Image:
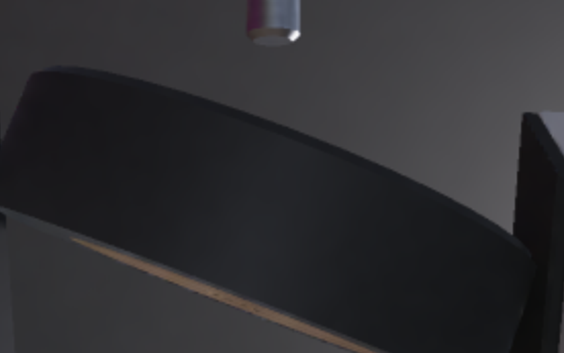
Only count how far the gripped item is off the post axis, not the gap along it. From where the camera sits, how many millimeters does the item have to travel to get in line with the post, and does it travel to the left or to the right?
1 mm, to the left

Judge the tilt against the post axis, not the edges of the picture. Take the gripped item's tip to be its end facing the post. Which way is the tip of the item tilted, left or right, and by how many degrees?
Right, 21 degrees

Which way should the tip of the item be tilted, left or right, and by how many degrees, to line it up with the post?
Left, 21 degrees

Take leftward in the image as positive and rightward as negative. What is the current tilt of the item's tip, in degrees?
-21°

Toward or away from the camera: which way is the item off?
Away from the camera

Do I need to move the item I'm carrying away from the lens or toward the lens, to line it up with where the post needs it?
I need to move it toward the lens.

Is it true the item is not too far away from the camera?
No
